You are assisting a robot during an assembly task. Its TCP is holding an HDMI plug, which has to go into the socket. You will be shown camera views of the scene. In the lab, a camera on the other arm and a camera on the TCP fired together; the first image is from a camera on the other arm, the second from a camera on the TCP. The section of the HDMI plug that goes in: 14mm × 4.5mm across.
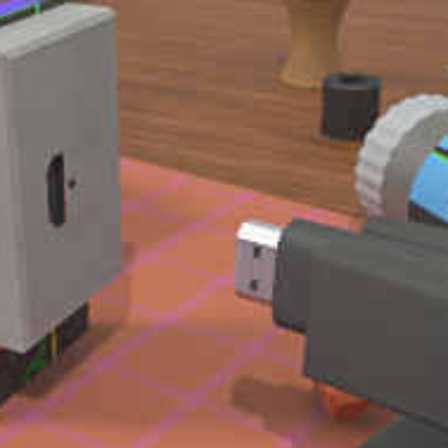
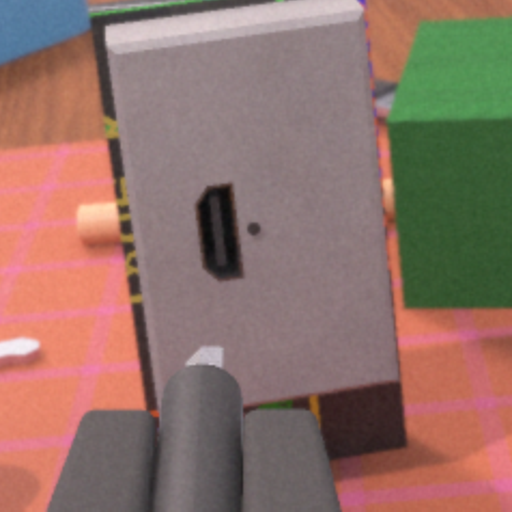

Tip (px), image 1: (240, 259)
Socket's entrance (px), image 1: (56, 192)
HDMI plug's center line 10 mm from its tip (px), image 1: (290, 273)
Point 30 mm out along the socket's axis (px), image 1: (192, 221)
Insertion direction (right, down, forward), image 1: [-0.90, -0.18, 0.41]
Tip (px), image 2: (204, 398)
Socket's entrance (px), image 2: (218, 233)
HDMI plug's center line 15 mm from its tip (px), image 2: (201, 469)
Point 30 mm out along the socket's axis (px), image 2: (239, 326)
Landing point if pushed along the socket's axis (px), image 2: (181, 253)
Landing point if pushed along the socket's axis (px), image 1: (39, 214)
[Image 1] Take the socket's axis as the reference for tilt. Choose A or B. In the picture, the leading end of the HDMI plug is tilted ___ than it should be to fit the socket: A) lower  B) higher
B
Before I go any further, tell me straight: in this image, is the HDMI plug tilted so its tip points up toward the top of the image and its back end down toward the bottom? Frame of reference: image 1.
Yes
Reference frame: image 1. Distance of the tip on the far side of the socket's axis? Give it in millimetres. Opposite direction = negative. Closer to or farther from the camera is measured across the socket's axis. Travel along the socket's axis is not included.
-4.1
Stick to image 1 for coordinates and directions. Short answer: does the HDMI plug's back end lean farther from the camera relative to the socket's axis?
No
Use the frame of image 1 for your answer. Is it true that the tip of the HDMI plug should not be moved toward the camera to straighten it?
No
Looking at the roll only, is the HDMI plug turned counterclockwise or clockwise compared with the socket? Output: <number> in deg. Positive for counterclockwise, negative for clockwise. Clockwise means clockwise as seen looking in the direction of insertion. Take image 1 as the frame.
-7
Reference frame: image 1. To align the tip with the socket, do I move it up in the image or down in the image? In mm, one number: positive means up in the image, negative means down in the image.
4.9
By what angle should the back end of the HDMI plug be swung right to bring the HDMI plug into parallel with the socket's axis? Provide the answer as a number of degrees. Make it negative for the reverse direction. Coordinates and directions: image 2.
6
